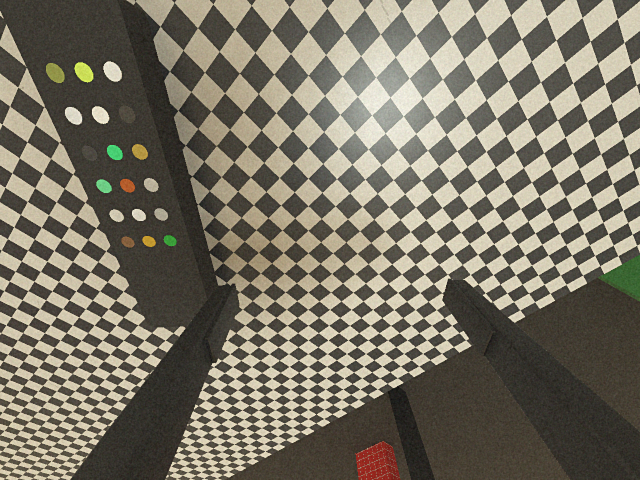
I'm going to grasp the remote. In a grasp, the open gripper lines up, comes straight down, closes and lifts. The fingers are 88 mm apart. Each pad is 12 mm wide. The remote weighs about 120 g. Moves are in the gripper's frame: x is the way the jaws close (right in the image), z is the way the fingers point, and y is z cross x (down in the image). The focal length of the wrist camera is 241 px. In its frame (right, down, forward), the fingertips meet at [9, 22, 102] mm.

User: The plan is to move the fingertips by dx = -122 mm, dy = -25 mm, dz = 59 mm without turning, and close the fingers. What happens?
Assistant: It's held firmly, and lifts cleanly.

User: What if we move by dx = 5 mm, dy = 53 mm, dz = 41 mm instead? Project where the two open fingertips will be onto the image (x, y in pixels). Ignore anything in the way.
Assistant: [276, 316] and [406, 313]

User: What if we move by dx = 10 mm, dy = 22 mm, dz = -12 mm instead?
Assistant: [262, 354] and [471, 348]

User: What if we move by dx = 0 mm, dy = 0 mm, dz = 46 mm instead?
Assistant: [259, 243] and [407, 240]

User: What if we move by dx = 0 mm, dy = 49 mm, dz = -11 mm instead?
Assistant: [248, 390] and [433, 385]
